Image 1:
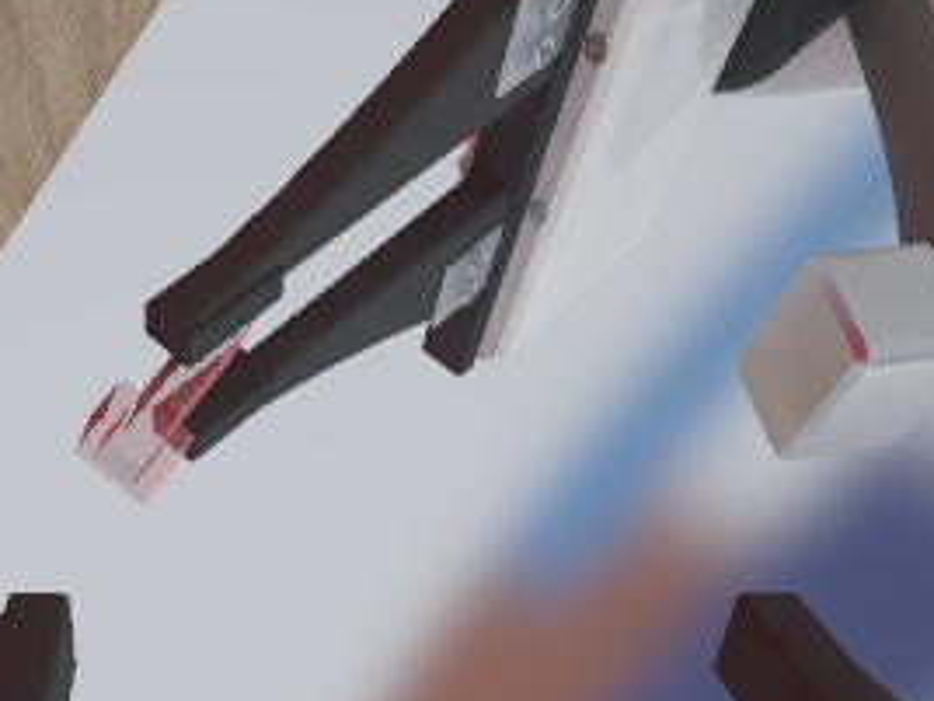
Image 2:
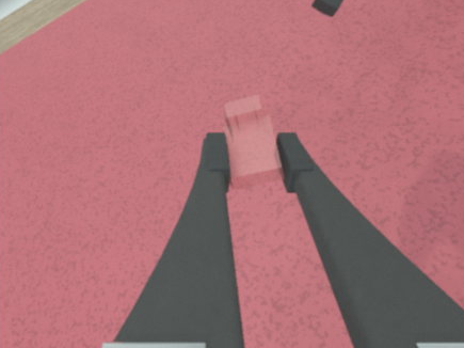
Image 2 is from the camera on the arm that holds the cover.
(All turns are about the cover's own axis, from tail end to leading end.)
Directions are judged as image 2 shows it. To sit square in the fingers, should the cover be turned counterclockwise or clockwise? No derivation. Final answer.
Clockwise

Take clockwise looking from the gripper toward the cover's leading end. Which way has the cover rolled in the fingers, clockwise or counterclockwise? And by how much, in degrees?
20° counterclockwise
